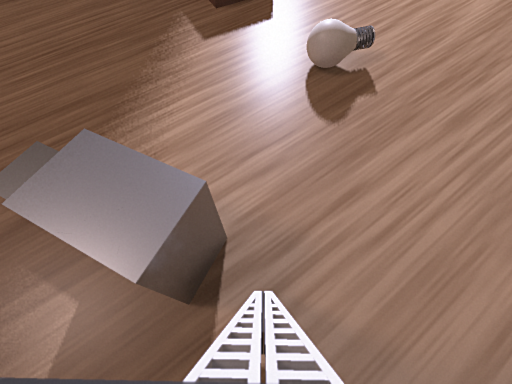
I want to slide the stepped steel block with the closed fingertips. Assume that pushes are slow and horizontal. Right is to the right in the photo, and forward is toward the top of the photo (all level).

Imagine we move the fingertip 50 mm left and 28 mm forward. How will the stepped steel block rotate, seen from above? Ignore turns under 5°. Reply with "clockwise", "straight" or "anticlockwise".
straight

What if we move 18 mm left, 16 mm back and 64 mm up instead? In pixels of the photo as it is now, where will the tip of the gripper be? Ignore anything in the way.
(183, 343)

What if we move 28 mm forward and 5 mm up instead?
(262, 238)
